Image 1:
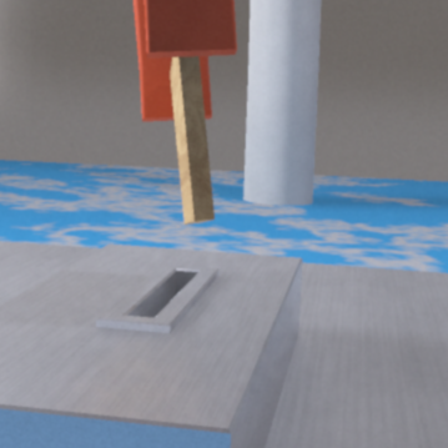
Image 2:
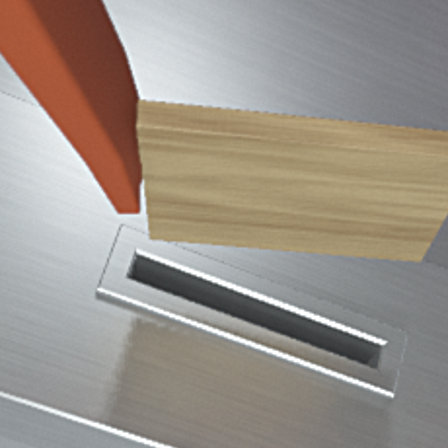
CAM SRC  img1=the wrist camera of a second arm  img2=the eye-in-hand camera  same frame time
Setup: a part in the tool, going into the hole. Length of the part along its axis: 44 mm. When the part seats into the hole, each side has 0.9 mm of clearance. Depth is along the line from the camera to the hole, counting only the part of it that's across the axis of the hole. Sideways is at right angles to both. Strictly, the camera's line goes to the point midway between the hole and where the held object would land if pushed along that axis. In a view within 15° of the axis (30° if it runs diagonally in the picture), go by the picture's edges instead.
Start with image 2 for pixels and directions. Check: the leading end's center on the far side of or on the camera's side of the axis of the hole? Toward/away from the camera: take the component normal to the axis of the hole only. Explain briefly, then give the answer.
Image 2: leading end at (288, 240), hole at (260, 311)
Image 1: leading end at (197, 222), hole at (166, 289)
Let g be the gap along the axis, d the offset away from image 2's camera, and s the offset to the right in image 2
s ≈ -1.5 mm
In image 2 it looks 15.5 mm out along the axis: 0.49 g + 0.87 d + 0.01 s = 15.5
In image 1 it looks 17.5 mm out along the axis: 0.98 g - 0.08 d - 0.2 s = 17.5
Solving: g = 18.2 mm, d = 7.6 mm
=> Far side
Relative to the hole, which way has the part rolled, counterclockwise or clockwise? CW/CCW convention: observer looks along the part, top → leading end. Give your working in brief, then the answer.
Across its leading end, its midline runs from (150, 229) to (420, 251)
Matched to the hole, that would run from (156, 198) to (416, 282)
So it's rolled about 14° counterclockwise
=> Counterclockwise
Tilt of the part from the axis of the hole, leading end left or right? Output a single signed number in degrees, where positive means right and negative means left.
6
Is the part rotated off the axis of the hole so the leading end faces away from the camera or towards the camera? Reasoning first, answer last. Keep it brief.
If it were straight, the part would be seen about 34° from end-on
It's seen about 24° from end-on
Its top leans 34 - 24 = 10° towards the camera, so its leading end points away from the camera
=> Away
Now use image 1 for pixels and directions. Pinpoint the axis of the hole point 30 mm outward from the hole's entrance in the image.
(170, 175)
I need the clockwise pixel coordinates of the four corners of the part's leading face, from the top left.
(184, 224), (194, 221), (215, 219), (200, 222)
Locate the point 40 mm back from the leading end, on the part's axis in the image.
(183, 69)
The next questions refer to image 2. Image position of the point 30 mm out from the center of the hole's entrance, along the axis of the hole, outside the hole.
(295, 242)
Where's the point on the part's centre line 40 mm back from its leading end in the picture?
(309, 142)
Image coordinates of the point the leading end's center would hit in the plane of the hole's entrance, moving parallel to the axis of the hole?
(267, 282)
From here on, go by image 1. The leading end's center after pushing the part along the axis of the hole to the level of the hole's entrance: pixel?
(195, 291)
